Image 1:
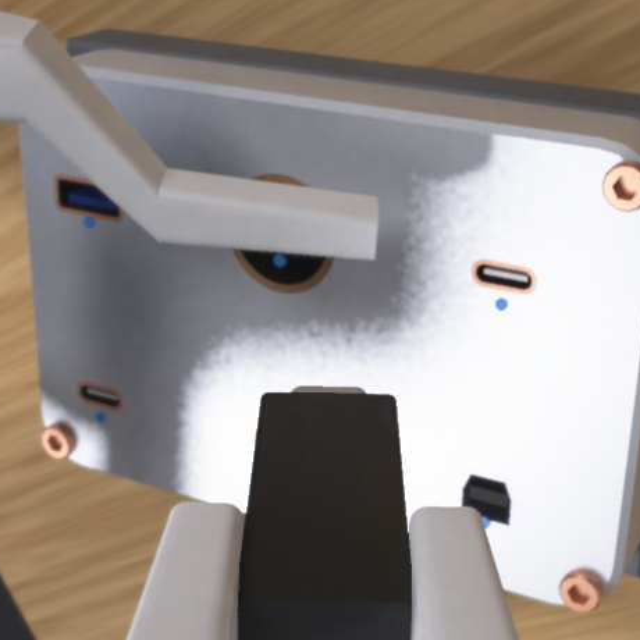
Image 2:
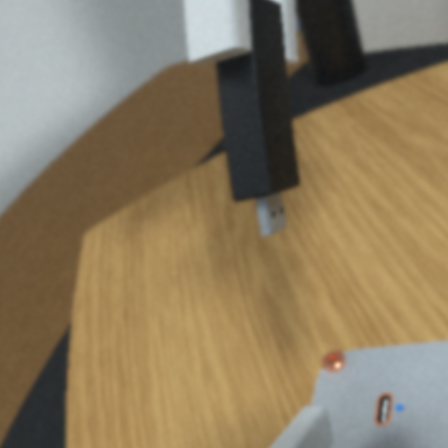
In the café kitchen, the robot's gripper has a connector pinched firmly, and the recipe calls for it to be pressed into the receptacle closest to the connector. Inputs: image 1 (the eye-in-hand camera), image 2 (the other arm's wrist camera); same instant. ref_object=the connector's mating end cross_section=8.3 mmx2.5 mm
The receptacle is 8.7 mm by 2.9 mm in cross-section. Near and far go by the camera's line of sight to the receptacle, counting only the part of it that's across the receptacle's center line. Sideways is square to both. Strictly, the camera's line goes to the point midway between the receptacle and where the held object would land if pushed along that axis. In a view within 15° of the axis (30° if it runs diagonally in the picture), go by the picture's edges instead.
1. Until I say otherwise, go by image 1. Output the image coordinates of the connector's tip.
(328, 395)

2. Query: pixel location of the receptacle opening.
(503, 276)

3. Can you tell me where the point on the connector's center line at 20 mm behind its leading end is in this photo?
(326, 490)

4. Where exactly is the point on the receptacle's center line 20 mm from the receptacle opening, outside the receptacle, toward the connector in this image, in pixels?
(451, 323)

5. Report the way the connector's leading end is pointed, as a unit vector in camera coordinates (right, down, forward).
[0.00, -0.41, 0.91]

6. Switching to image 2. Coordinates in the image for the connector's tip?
(275, 231)

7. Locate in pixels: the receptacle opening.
(383, 409)

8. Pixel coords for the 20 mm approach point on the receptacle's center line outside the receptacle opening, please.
(358, 359)

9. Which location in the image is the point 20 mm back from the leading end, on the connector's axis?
(258, 123)

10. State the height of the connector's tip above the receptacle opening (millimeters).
57

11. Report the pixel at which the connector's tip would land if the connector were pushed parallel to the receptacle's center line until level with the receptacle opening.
(364, 408)

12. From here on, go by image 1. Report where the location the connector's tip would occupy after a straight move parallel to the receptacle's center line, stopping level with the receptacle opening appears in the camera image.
(511, 243)

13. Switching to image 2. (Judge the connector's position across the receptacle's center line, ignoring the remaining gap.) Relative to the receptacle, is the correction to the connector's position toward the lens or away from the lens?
Toward the lens

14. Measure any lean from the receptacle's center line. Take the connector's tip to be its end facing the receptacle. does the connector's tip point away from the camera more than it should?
no

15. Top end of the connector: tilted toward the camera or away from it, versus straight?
Away

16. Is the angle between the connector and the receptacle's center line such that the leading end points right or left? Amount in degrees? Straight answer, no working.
14° left

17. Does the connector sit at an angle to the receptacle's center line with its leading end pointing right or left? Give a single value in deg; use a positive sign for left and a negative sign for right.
14

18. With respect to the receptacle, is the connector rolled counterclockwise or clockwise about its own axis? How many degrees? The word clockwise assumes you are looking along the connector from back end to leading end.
0°

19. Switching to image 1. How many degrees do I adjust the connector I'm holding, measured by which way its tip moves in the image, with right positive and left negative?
27°

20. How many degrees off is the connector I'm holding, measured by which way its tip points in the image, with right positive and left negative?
-27°
